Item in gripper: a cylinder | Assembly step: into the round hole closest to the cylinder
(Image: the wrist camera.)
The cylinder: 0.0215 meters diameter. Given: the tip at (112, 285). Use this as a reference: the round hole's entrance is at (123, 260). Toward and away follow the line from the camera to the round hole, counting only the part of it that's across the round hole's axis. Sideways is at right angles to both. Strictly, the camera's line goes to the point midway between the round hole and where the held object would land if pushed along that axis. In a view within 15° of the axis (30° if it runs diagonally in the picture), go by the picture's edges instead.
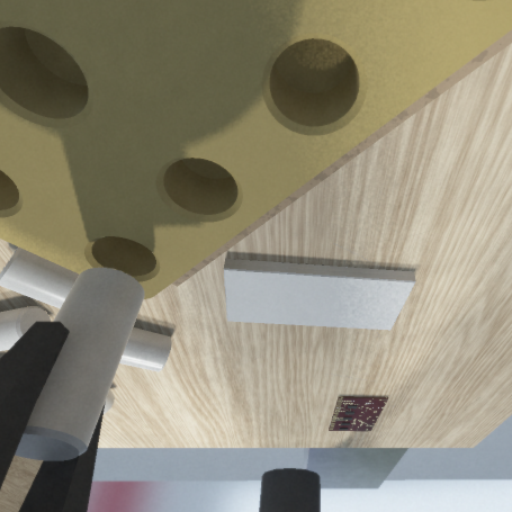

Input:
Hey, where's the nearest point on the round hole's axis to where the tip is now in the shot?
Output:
(112, 285)

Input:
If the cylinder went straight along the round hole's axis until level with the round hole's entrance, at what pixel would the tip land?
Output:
(123, 260)

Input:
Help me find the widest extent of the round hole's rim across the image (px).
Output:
67 px

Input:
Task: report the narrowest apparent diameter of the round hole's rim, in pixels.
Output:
37 px

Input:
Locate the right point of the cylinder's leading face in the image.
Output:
(140, 294)

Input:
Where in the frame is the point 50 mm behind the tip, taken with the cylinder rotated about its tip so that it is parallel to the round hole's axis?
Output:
(46, 445)

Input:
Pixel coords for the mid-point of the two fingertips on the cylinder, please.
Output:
(77, 350)

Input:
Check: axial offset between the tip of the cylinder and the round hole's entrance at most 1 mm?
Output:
No

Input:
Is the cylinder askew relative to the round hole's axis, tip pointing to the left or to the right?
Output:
Right

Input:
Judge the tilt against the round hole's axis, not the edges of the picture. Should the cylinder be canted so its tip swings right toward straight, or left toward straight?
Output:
Left

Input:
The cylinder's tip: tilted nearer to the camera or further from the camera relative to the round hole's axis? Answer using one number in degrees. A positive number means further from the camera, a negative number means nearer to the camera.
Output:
3
